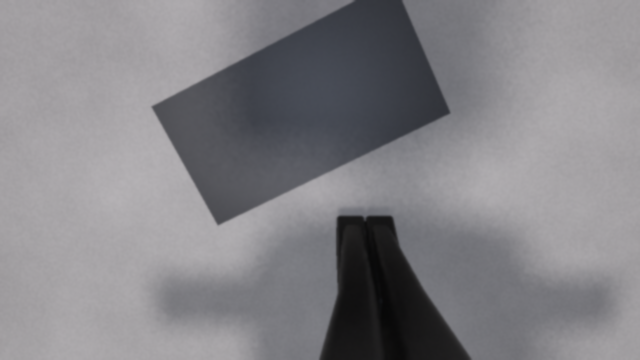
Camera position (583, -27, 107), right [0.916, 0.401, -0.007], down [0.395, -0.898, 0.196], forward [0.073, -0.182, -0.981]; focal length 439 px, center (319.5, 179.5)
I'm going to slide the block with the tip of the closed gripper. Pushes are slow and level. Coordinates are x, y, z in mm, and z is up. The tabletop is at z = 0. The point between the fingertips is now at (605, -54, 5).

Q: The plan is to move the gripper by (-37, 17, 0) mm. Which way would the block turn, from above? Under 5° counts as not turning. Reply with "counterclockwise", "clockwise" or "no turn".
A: clockwise
